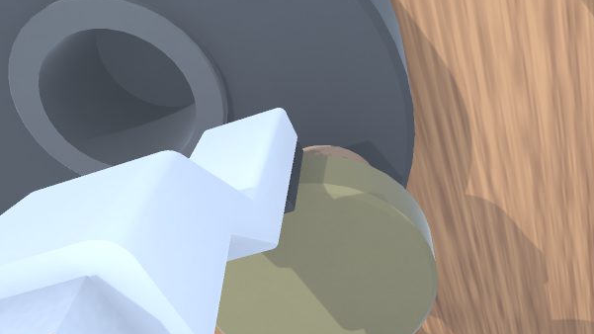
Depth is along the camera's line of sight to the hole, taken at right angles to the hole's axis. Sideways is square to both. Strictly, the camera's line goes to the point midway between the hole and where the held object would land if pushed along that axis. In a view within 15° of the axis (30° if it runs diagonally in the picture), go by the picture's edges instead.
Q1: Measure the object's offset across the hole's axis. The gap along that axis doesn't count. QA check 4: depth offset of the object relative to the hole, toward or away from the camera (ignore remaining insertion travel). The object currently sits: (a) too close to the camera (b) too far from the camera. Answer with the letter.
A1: b
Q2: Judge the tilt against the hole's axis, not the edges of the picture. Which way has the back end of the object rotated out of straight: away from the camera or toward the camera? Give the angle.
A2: Toward the camera, 2°
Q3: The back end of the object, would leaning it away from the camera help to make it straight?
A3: Yes
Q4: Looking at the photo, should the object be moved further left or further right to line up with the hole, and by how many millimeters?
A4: Further left, 44.6 mm
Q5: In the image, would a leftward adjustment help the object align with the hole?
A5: Yes
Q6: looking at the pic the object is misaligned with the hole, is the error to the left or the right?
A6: to the right
